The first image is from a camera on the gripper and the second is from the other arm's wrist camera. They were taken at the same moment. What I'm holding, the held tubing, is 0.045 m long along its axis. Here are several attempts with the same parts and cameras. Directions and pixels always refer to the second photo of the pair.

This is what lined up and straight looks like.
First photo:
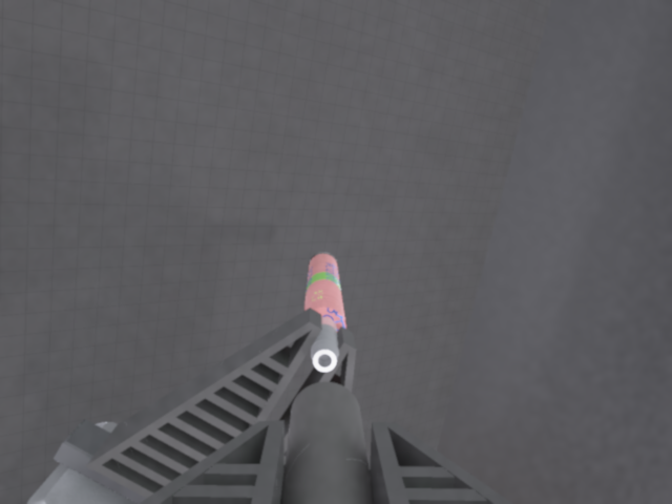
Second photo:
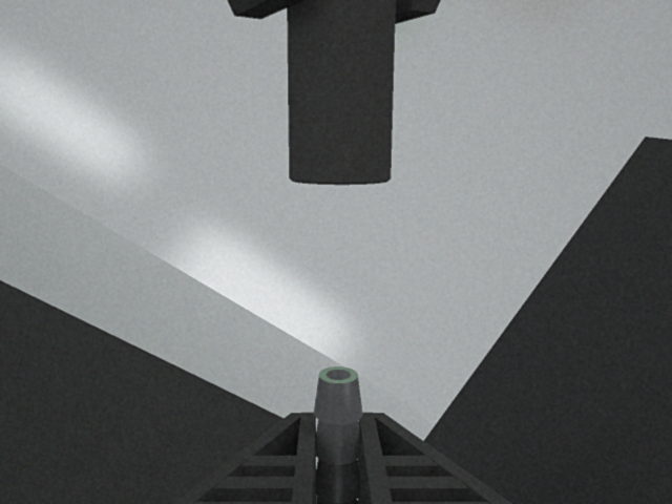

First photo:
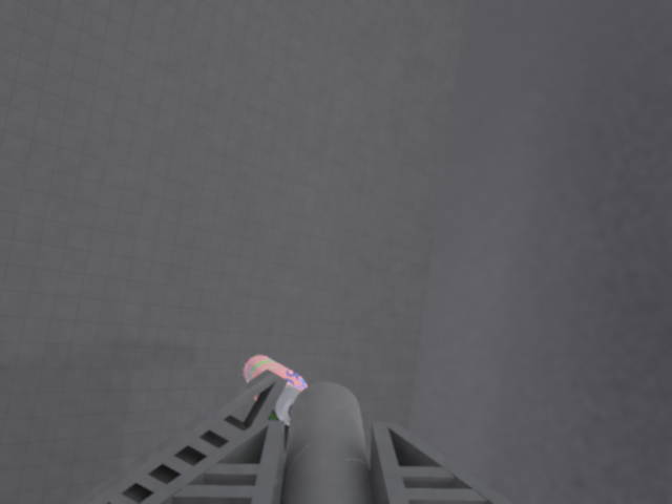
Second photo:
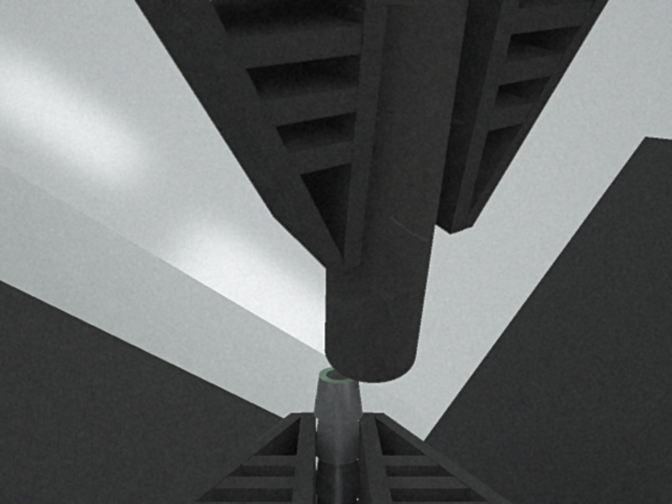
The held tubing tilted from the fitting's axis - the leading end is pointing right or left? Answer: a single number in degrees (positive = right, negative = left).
-2

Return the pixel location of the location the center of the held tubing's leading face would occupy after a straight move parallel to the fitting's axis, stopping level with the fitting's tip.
[369, 367]

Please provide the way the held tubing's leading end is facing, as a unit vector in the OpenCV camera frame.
[-0.02, 0.84, 0.55]

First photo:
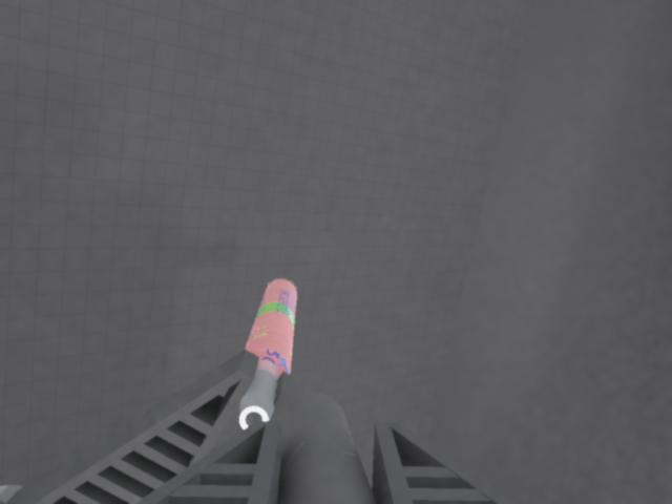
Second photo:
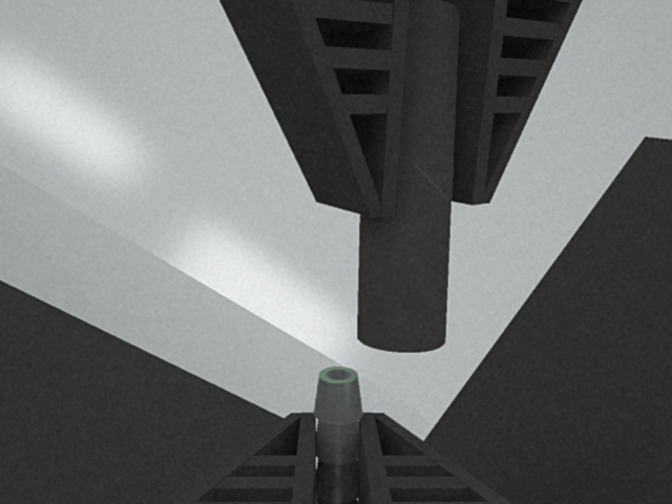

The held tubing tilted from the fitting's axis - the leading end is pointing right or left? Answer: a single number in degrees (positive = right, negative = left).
0

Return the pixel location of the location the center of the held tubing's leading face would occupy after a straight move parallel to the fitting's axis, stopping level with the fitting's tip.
[400, 357]

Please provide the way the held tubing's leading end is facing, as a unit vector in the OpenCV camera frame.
[-0.02, 0.99, 0.12]

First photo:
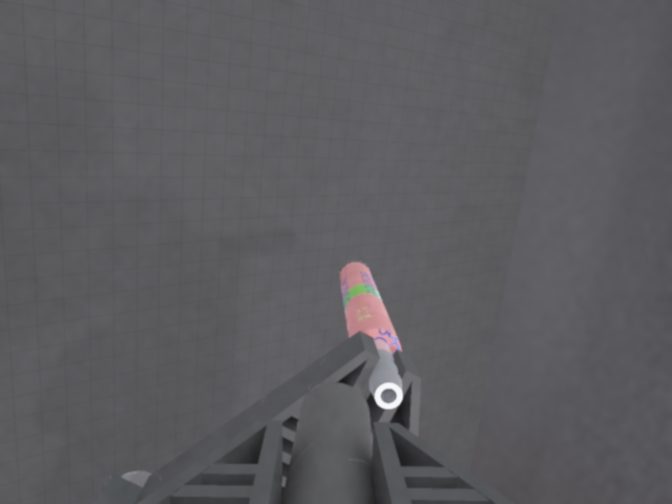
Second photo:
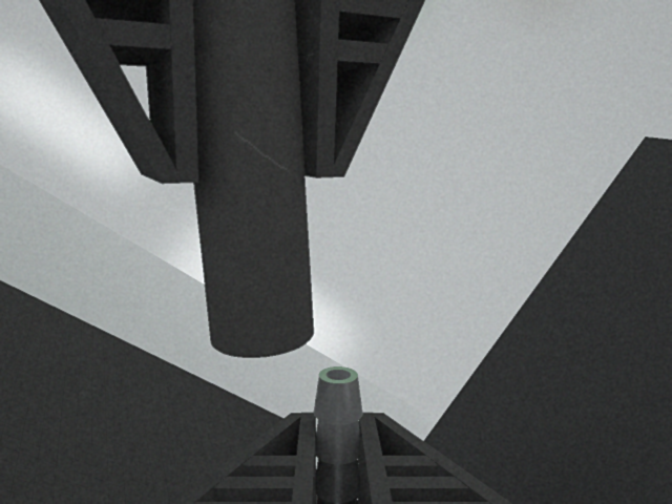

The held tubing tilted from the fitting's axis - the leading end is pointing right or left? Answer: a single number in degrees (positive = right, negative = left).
3

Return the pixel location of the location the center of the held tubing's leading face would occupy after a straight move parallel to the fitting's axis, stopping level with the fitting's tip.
[264, 392]

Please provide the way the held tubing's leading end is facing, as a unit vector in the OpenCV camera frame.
[0.05, 0.97, 0.23]

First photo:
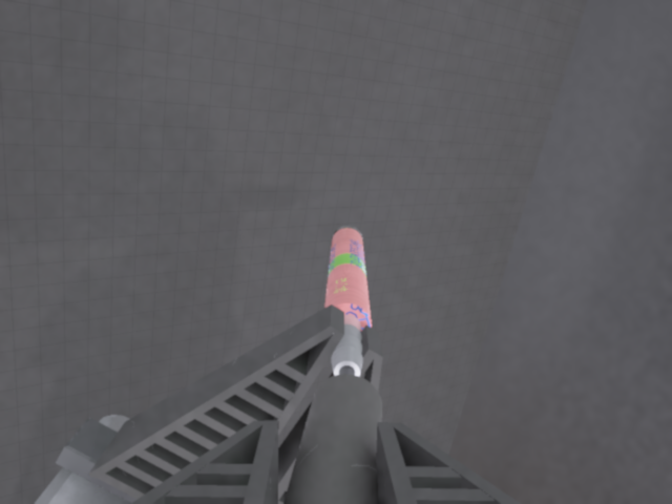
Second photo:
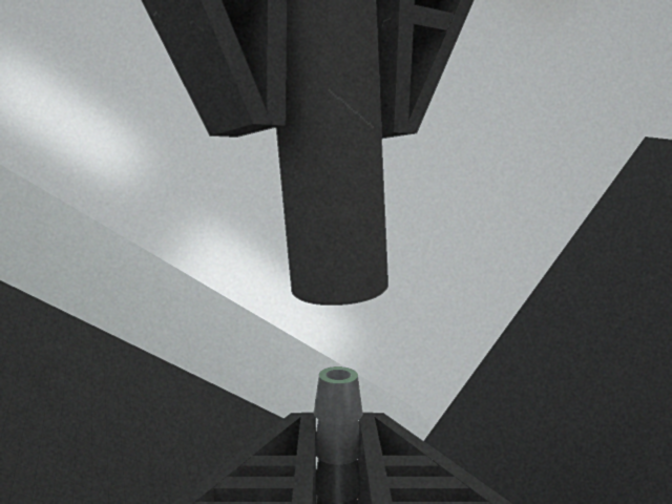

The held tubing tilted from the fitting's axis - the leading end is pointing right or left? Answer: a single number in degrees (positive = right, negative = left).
4

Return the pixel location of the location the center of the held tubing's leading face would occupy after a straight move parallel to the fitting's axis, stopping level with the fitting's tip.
[339, 374]

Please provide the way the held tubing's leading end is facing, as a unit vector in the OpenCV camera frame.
[0.07, 0.96, 0.26]
